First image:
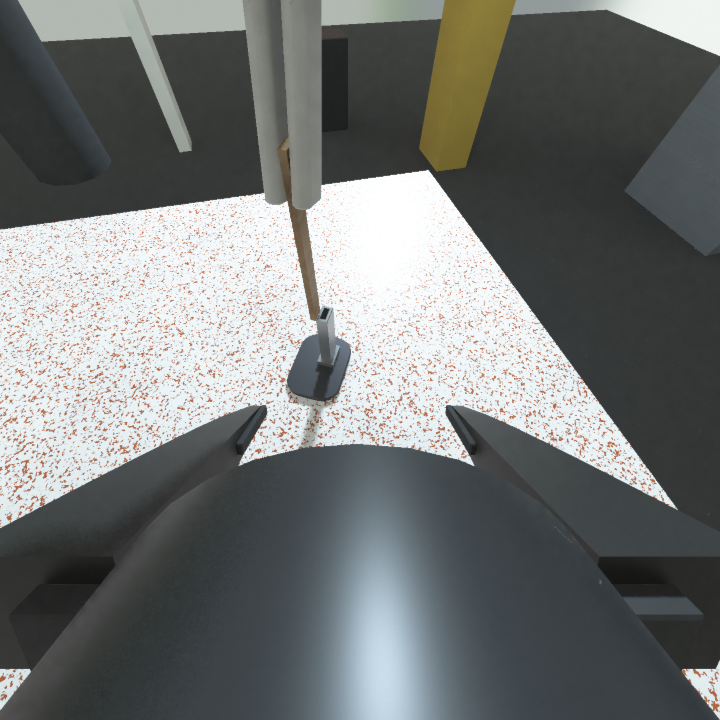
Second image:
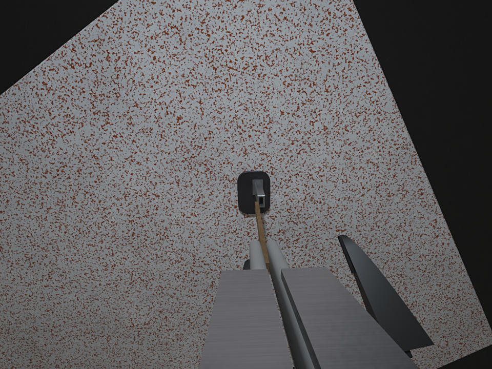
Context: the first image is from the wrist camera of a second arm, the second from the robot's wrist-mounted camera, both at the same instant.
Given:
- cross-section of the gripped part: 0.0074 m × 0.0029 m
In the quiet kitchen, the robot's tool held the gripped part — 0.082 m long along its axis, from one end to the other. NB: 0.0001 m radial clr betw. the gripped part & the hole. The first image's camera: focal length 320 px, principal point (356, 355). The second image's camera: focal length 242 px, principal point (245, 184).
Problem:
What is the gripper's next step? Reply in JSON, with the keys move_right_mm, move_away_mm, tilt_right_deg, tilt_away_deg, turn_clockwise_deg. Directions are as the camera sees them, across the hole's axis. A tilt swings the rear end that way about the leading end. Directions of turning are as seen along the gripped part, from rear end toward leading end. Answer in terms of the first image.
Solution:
{"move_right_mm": 4.9, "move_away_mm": 1.3, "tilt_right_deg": 1, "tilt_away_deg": 1, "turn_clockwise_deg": 0}
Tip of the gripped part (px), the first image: (315, 315)
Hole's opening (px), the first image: (324, 313)
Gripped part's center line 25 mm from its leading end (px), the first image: (309, 280)
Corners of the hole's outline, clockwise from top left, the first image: (324, 307), (329, 308), (325, 319), (319, 318)
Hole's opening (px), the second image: (261, 201)
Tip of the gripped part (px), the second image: (256, 205)
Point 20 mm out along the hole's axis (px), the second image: (263, 211)
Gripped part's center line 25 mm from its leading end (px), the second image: (258, 219)
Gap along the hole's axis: 1.2 mm
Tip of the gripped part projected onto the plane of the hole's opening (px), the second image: (256, 205)
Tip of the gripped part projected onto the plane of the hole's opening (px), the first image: (315, 316)
